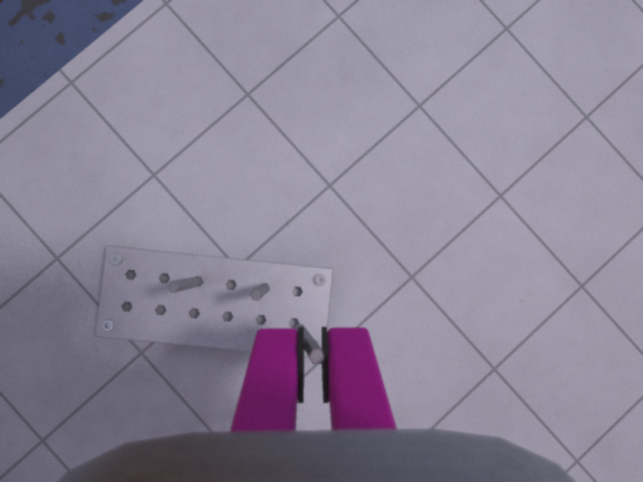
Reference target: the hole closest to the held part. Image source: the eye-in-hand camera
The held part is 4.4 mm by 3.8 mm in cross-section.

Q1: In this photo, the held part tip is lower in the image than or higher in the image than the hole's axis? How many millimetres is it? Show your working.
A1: Tip at x=299, y=329, hole at x=294, y=323
Gap along the axis ≈ 43.6 mm
Pushed straight in, it lands at x=299, y=316
Its miss has a component of 7.0 px toward the top of the picture
Scale that way ≈ 2.32 px/mm
Offset = 7.0 / 2.32 = 3.0 mm
Answer: 3.0 mm higher

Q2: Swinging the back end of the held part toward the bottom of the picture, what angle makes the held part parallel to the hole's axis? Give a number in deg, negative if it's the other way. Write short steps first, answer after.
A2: Tip at x=299, y=329
30 mm back along its center line: x=309, y=344
If it were straight, that would be at x=300, y=343
The difference has a component of 0.6 px toward the bottom of the picture
At about 3.5 px/mm, that's 0.6 / 3.5 = 0.2 mm
Its back end leans asin(0.2 / 30) = 0° that way
Answer: 0

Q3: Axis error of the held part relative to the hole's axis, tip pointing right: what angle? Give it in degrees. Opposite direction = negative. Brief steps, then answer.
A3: Tip at x=299, y=329
30 mm back along its center line: x=309, y=344
If it were straight, that would be at x=300, y=343
The difference has a component of 9.2 px right
At about 3.47 px/mm, that's 9.2 / 3.47 = 2.7 mm
Its back end leans asin(2.7 / 30) = 5° that way, so its tip points left
Answer: -5
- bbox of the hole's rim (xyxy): [288, 317, 299, 328]
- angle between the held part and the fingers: 16°
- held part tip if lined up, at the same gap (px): x=293, y=338
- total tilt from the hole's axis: 5°
